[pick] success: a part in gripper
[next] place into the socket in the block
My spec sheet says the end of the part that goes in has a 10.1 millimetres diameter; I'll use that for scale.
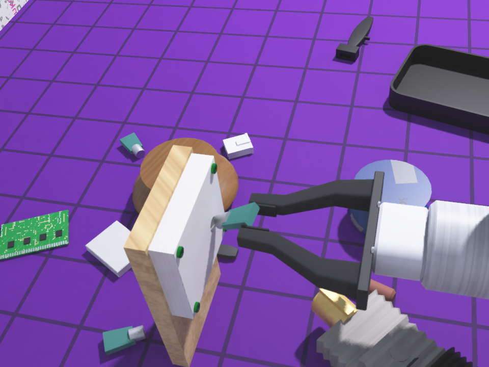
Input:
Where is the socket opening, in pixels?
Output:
(213, 224)

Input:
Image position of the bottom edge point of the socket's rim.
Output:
(211, 232)

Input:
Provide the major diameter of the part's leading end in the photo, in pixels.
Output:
15 px

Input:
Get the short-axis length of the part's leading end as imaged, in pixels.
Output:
10 px

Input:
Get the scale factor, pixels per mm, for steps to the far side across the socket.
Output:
0.4

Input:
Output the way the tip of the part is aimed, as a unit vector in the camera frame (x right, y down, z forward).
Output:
[-0.72, 0.18, 0.67]

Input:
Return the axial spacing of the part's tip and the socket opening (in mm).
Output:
3 mm

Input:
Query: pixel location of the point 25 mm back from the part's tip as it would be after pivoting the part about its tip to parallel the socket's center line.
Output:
(256, 227)

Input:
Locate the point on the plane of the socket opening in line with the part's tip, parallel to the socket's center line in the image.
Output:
(215, 220)

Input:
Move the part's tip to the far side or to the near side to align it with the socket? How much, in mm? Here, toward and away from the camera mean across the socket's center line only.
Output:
Hard to tell from this view: probably between 8 mm to the near side and 2 mm to the far side. I'd look again from closer, or from another side.

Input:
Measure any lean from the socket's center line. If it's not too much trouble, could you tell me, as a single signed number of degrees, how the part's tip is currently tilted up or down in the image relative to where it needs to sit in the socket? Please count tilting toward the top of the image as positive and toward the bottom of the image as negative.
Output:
-13°

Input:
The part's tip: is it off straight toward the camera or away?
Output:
Away, by 31°.

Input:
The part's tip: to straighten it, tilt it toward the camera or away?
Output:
Toward, by 31°.
